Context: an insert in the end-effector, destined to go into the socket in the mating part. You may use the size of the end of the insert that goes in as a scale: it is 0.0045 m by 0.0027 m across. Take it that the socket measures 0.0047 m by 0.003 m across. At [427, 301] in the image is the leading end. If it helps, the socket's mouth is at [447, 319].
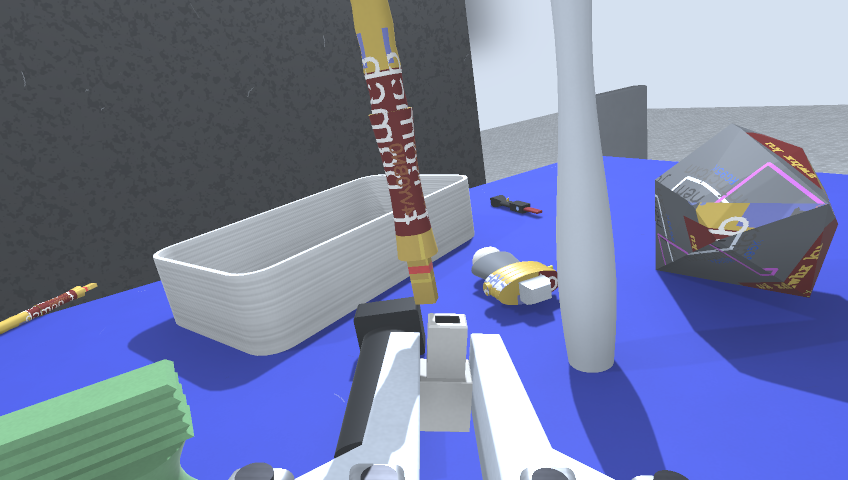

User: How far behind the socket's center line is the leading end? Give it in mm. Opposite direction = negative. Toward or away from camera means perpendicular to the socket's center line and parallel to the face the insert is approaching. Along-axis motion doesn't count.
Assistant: 6

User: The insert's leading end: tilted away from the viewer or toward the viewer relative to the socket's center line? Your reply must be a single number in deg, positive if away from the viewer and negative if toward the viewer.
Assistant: -1

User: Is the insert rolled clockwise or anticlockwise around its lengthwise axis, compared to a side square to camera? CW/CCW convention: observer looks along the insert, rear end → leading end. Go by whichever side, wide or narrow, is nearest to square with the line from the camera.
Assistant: clockwise

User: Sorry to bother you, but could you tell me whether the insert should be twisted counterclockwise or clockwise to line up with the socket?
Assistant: Counterclockwise

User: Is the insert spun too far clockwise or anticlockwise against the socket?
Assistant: clockwise

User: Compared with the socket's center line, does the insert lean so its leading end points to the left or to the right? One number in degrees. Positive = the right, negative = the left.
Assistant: 12

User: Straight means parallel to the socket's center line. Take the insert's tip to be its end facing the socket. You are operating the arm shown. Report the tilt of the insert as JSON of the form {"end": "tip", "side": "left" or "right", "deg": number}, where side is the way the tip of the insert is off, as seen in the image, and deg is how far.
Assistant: {"end": "tip", "side": "right", "deg": 12}

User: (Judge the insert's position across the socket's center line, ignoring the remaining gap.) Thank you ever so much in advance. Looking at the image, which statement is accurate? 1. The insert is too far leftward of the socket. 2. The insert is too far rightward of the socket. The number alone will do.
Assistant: 1

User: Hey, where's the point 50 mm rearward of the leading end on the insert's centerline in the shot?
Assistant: [379, 55]

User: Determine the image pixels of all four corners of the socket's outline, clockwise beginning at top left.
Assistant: [435, 315], [458, 316], [459, 323], [436, 322]

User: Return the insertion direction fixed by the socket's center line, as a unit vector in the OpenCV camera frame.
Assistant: [-0.03, 0.95, 0.33]

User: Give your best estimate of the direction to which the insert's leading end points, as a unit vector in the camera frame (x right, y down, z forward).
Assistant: [0.18, 0.94, 0.30]

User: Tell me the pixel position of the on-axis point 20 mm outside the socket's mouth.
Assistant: [451, 224]

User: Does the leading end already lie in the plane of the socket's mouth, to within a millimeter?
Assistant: yes

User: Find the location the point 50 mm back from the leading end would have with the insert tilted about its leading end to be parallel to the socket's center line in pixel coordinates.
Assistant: [435, 50]

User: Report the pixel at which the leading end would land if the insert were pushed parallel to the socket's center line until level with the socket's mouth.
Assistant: [427, 305]
